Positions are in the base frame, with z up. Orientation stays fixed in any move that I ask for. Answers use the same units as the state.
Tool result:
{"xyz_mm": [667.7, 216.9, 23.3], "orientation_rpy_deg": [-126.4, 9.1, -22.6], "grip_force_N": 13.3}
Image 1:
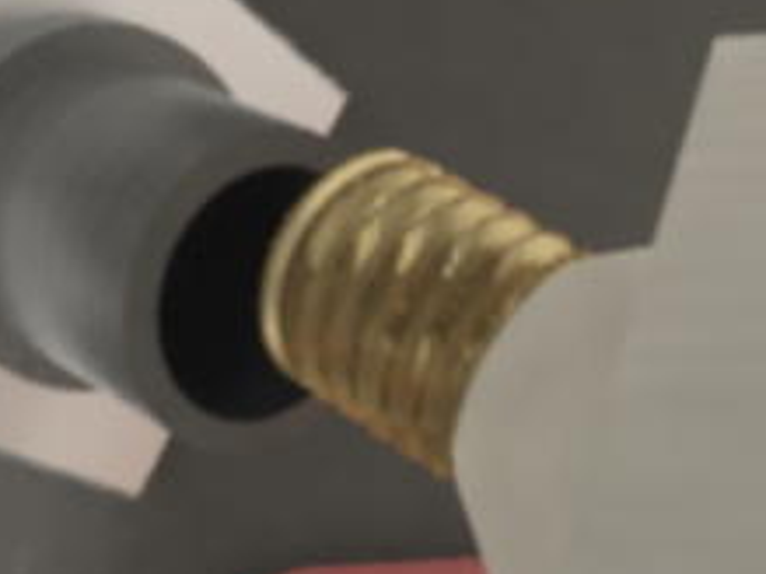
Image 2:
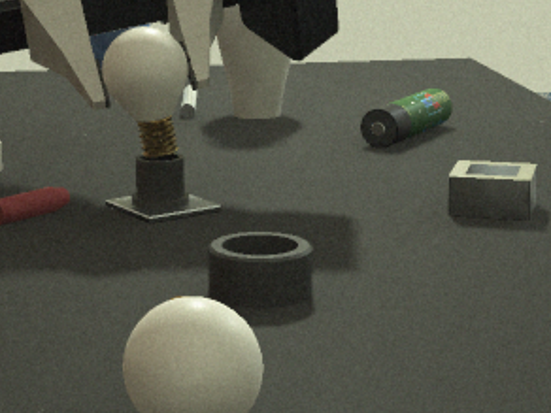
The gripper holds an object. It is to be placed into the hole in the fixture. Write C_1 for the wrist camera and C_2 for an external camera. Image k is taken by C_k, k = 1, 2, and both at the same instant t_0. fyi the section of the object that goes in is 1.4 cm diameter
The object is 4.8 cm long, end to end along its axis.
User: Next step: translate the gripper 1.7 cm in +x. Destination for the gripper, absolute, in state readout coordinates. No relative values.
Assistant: [684.7, 216.9, 23.3]
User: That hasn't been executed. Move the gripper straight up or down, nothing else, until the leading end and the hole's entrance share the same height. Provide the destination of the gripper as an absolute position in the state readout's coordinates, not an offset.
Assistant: [667.7, 216.9, 20.9]
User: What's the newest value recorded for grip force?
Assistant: 13.3 N
